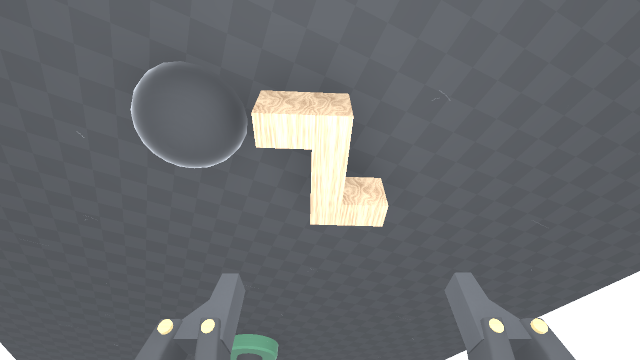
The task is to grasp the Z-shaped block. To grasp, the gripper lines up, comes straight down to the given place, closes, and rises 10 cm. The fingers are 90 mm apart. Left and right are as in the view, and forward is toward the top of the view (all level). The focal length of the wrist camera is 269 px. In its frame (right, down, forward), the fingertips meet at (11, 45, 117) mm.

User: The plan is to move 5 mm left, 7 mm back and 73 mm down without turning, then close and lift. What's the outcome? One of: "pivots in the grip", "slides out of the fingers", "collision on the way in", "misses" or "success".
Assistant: misses

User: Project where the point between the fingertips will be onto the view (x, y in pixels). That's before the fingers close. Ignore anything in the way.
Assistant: (328, 184)

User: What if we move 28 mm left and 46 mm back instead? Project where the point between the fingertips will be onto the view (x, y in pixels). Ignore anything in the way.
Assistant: (288, 326)

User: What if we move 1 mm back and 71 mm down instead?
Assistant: (337, 179)
